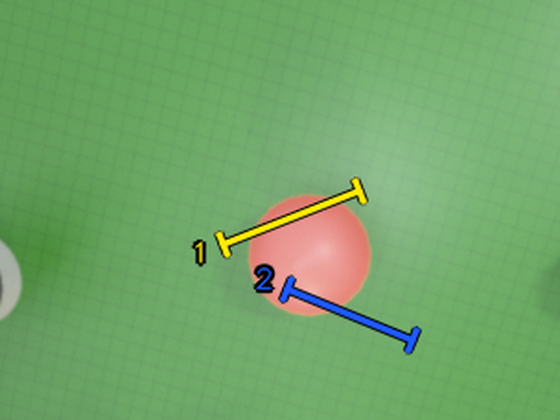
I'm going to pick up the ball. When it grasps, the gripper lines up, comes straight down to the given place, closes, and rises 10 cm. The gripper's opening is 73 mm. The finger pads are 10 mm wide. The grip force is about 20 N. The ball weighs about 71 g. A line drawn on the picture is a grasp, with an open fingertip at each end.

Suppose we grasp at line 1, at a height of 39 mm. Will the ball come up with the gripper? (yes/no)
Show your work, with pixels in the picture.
Open fingertips: (223, 244) and (359, 190)
Way in: clear.
The fingers overlap it by 17 mm from their tips.
They meet a corner or a slope.
That's too steep for friction to hold.
Answer: no
